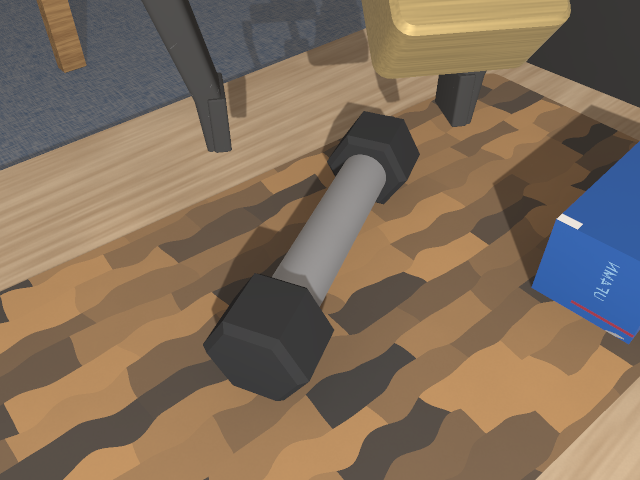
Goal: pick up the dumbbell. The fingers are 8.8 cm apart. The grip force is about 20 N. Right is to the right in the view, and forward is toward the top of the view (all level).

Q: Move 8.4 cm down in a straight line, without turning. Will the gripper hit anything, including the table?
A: Yes
